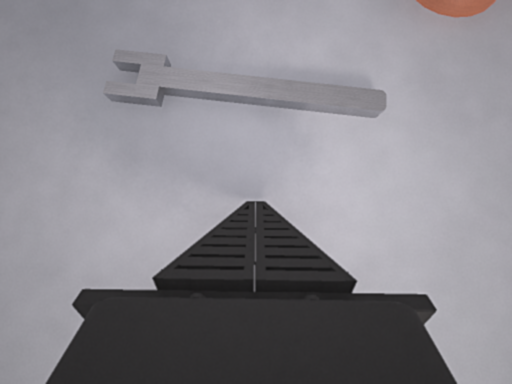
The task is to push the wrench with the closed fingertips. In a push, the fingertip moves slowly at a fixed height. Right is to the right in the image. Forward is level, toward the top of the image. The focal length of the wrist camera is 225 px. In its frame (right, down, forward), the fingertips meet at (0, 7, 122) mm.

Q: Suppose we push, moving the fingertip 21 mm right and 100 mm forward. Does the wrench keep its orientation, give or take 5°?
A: No

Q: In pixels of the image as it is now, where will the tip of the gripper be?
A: (289, 47)
